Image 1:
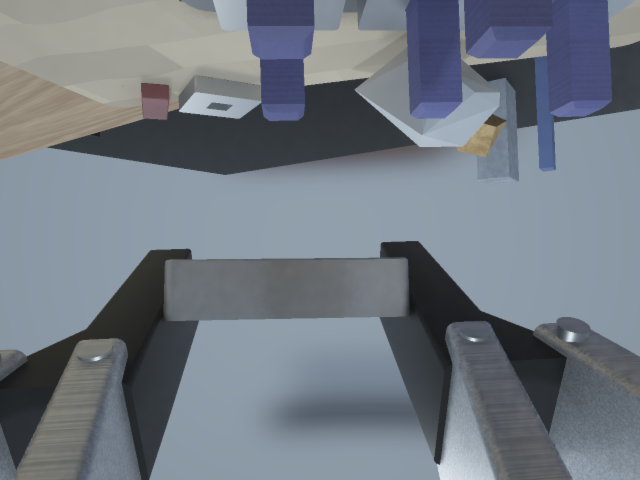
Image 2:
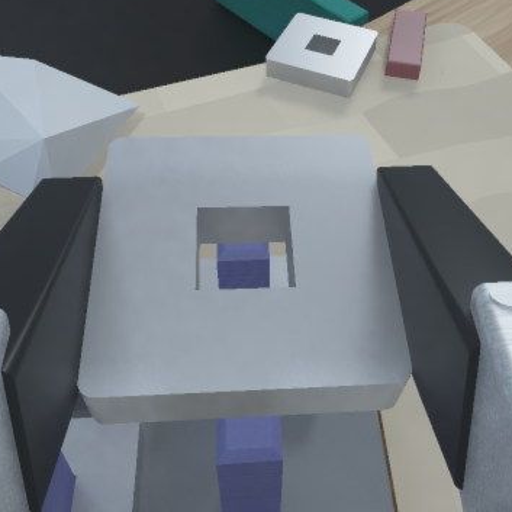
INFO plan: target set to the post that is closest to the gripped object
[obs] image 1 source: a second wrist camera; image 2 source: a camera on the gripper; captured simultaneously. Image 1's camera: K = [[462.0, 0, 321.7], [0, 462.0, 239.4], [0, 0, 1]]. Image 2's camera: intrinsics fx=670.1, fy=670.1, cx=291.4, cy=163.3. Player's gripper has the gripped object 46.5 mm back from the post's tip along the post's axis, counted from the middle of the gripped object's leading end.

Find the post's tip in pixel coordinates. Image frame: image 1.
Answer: [281, 50]

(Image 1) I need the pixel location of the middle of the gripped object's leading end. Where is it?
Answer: [288, 266]

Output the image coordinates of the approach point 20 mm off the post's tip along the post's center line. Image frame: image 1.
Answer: [285, 143]

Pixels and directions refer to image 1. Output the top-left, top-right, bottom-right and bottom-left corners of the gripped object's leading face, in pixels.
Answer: [161, 259], [410, 257], [368, 270], [206, 272]

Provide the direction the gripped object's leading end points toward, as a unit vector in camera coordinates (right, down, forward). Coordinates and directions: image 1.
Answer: [-0.02, -0.99, 0.12]

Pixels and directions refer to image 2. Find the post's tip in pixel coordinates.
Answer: [248, 425]

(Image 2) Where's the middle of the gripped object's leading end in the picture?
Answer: [243, 280]

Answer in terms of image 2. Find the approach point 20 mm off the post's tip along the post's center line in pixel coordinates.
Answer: [246, 378]

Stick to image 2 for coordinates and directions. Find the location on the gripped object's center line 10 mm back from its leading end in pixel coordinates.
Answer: [244, 247]

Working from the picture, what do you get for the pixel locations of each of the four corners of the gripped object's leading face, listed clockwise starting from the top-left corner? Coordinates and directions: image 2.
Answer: [118, 176], [359, 172], [399, 409], [89, 425]

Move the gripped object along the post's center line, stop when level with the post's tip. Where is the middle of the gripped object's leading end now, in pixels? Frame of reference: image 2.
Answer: [248, 410]

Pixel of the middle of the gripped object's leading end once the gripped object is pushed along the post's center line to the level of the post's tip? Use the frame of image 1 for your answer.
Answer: [281, 56]

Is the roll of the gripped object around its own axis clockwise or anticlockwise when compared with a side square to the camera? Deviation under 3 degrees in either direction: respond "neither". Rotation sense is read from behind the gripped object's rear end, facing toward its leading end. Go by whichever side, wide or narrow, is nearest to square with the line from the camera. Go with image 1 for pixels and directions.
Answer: neither

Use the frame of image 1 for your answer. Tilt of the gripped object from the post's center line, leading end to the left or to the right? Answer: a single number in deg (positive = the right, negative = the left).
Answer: 2

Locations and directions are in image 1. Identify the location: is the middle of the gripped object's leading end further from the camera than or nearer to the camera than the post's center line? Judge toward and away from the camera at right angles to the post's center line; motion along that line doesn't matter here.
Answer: Further

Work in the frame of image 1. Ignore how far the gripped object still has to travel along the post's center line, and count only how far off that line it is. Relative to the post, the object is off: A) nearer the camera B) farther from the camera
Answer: B

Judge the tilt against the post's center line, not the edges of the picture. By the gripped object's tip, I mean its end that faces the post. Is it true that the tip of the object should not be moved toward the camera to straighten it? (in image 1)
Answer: No

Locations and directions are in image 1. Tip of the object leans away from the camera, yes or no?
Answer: Yes
